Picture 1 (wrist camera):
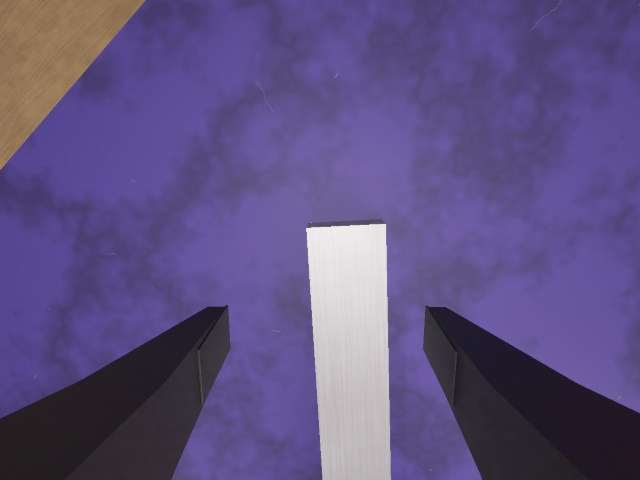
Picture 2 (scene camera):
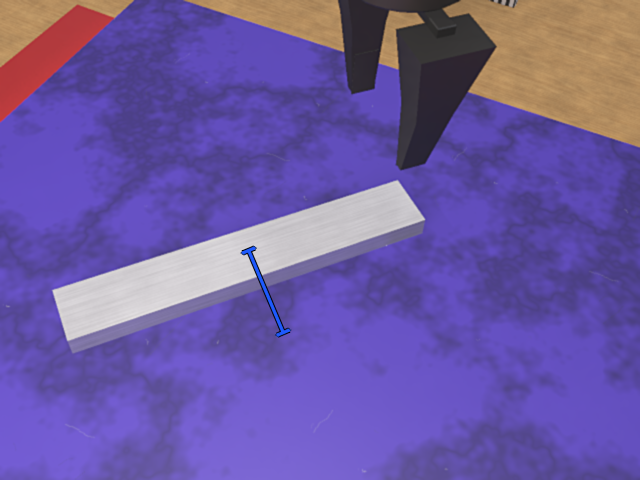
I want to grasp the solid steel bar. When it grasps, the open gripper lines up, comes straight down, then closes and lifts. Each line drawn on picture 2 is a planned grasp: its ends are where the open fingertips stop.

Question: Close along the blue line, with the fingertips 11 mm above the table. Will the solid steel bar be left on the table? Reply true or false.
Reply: true
